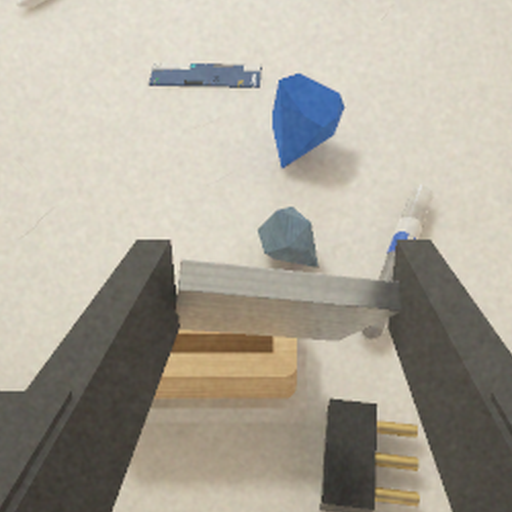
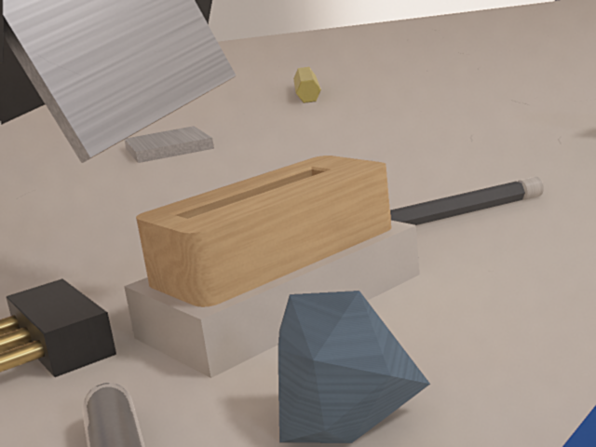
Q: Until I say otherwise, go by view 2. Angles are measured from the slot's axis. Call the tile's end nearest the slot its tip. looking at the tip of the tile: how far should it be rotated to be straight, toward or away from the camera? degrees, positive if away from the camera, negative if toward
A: +7.8°
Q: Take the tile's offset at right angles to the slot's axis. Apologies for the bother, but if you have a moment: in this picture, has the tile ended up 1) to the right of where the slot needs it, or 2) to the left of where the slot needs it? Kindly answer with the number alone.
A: 2
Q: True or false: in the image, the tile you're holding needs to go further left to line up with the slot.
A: False
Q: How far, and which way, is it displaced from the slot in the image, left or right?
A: 21.6 mm left
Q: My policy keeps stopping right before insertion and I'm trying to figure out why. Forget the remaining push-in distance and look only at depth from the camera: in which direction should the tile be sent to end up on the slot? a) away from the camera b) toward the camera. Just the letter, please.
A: a
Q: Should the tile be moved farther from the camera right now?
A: Yes
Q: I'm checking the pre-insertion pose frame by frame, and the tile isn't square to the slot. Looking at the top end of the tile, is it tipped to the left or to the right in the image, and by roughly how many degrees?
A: To the left, about 21.0°
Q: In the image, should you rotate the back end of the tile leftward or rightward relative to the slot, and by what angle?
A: Rightward, 21.0°
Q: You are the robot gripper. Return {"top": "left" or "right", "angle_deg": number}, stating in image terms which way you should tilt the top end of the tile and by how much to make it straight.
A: {"top": "right", "angle_deg": 21.0}
